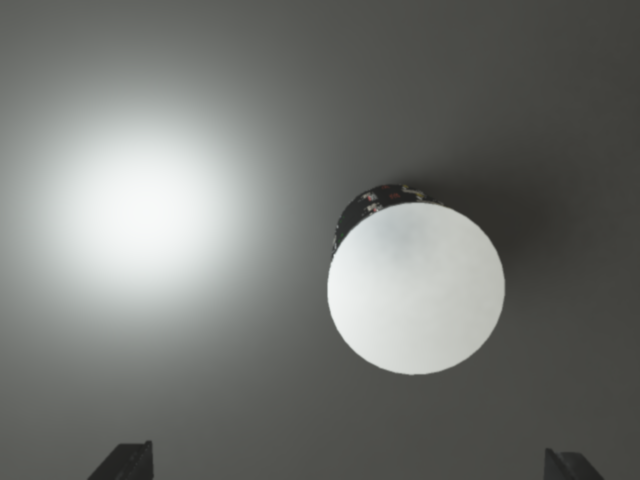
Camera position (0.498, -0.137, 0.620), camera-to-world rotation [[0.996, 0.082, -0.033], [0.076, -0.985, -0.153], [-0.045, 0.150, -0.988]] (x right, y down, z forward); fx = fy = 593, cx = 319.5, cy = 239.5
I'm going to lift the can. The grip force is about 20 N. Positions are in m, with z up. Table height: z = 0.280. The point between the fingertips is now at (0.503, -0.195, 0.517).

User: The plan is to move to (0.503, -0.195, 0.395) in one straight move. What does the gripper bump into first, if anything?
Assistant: The can

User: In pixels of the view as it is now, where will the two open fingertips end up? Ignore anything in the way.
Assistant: (253, 299) and (440, 300)
